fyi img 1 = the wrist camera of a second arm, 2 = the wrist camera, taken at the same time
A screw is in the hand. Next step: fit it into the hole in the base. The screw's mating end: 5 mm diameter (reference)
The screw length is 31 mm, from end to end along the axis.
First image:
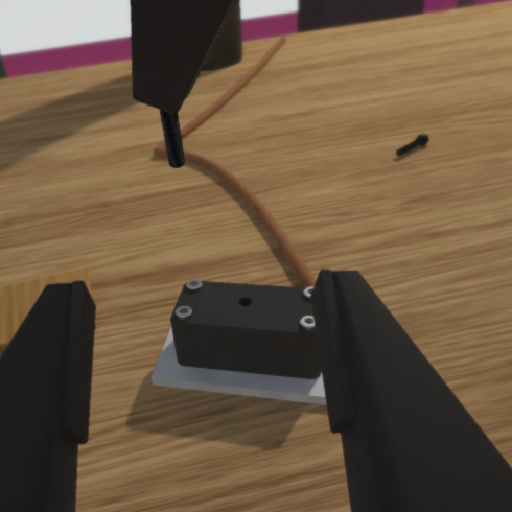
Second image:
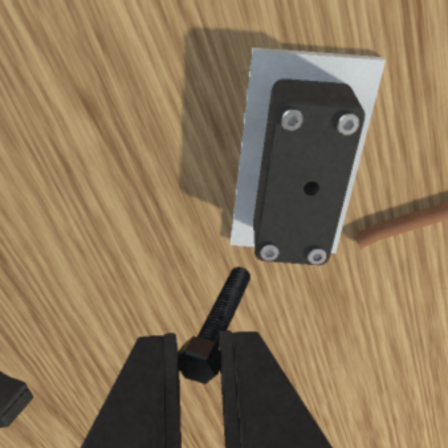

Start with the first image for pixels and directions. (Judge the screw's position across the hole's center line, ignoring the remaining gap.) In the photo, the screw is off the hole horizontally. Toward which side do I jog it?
The right side
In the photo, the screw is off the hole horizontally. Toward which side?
The left side
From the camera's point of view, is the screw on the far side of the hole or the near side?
The near side
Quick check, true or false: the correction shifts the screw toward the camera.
False
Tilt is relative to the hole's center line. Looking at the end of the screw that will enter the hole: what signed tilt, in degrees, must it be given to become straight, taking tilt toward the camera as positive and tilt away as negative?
17°
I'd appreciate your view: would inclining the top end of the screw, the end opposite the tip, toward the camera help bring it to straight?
No
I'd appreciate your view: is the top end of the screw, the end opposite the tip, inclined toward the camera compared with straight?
Yes
